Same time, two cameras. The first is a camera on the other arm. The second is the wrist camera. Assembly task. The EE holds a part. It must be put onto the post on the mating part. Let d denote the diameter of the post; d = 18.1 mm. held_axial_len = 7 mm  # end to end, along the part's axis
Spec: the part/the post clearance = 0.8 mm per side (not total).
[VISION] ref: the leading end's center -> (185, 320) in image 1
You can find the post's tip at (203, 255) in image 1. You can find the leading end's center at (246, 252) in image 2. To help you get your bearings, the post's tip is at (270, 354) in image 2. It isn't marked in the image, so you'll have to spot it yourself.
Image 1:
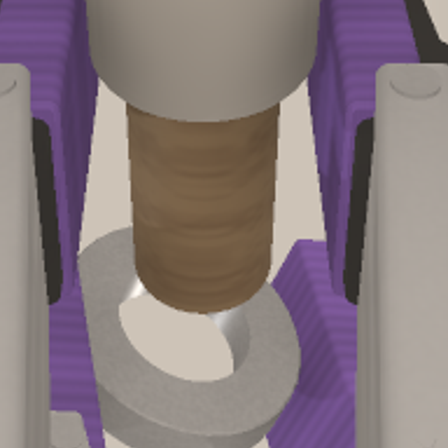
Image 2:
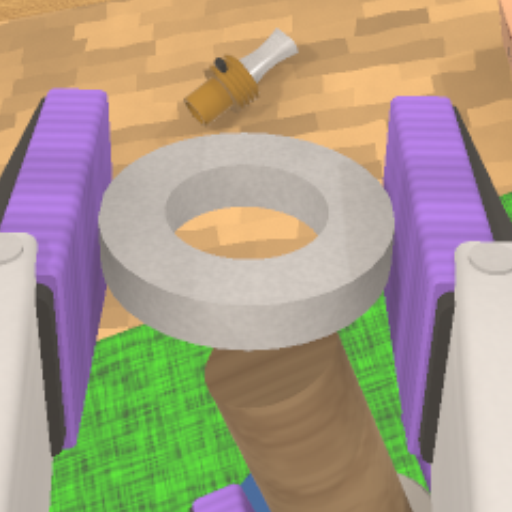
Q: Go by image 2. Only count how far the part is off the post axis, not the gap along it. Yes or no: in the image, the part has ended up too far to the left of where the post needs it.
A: No

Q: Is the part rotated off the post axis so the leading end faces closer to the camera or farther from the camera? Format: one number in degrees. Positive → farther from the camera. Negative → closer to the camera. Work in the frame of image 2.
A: 7

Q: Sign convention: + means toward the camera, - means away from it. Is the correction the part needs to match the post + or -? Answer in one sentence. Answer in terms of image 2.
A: The correction is +.

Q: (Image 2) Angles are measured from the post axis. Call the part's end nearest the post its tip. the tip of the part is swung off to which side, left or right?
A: left

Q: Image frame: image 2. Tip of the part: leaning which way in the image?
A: Left

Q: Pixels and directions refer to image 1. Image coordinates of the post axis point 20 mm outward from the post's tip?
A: (203, 346)

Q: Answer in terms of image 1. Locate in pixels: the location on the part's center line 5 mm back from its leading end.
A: (173, 343)

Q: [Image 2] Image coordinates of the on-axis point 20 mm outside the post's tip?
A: (214, 234)

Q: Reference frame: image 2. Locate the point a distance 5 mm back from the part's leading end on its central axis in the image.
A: (246, 219)

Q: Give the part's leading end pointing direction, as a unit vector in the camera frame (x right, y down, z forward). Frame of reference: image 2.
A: [-0.02, 0.87, 0.50]

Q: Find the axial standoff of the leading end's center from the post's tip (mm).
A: 15.2 mm

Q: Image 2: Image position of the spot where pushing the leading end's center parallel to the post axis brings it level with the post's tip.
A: (286, 342)

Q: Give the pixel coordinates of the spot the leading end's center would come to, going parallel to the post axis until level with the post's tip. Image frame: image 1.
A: (184, 250)

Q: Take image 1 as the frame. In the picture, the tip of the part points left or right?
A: right

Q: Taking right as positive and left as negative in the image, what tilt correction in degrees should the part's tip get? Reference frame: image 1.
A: -21°
